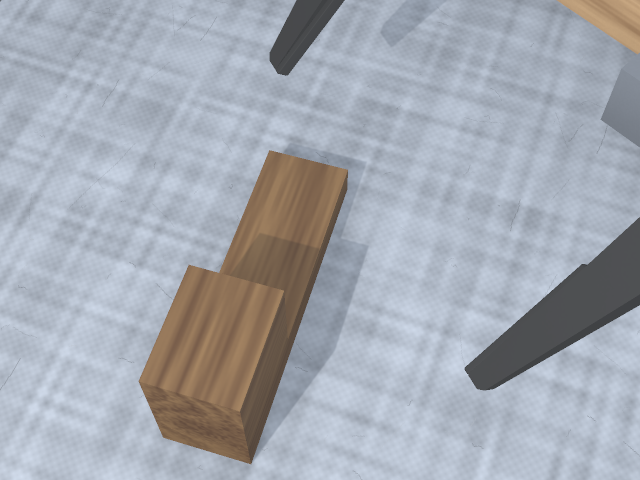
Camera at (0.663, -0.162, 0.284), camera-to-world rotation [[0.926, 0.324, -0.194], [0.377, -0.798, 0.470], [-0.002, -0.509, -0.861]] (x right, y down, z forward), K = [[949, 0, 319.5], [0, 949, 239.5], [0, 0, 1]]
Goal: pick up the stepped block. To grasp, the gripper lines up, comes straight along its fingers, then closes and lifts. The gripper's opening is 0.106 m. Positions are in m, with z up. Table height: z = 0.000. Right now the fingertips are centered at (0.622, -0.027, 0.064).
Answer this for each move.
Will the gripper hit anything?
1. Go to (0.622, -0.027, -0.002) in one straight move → Yes
